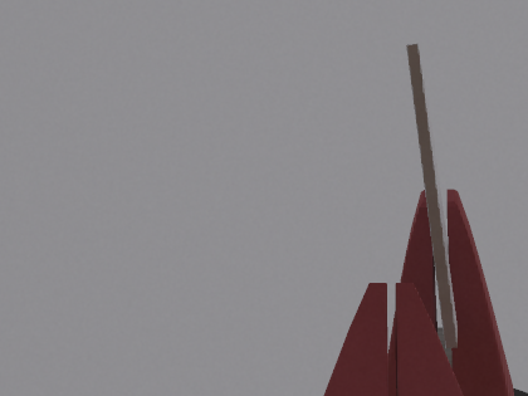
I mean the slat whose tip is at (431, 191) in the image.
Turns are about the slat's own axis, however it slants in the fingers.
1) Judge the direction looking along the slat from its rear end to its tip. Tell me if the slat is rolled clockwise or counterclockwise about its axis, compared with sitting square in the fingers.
Clockwise
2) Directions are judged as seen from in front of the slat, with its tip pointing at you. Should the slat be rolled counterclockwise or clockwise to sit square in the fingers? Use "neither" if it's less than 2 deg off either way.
Clockwise
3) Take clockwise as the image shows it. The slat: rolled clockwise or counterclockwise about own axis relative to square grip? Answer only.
Counterclockwise
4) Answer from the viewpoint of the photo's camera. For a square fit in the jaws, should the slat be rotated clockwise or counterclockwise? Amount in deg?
5.9 deg clockwise
